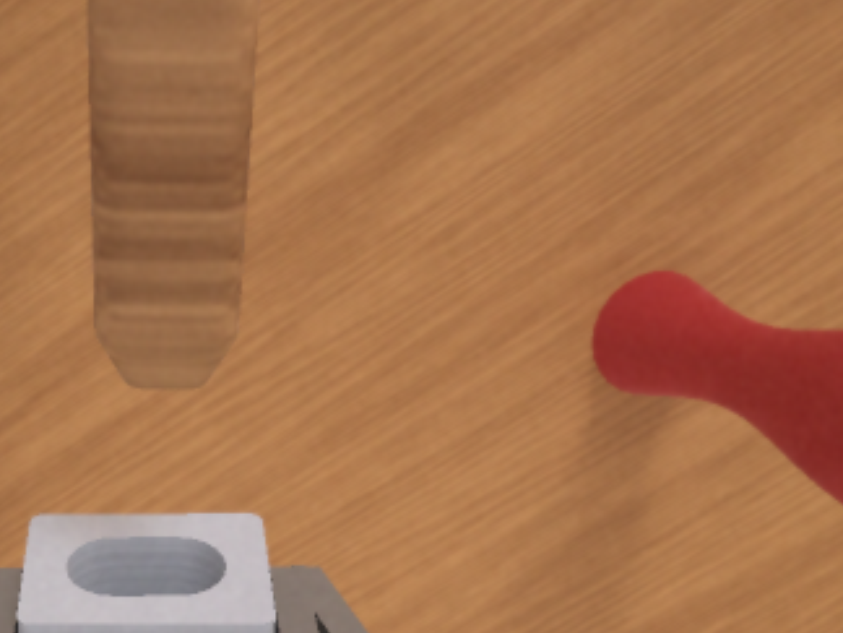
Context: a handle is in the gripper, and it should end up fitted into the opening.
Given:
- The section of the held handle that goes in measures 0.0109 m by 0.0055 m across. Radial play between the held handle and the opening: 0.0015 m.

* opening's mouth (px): (146, 565)
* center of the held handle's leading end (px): (165, 378)
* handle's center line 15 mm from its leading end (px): (169, 186)
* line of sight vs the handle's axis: 61°

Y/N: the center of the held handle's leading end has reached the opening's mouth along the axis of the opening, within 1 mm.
no
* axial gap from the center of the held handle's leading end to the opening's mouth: 18.0 mm
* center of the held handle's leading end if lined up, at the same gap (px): (145, 378)
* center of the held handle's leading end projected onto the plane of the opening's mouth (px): (164, 565)

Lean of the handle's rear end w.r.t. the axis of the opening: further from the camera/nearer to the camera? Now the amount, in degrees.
1° nearer

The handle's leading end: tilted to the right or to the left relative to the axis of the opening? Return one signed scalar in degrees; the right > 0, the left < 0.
-1
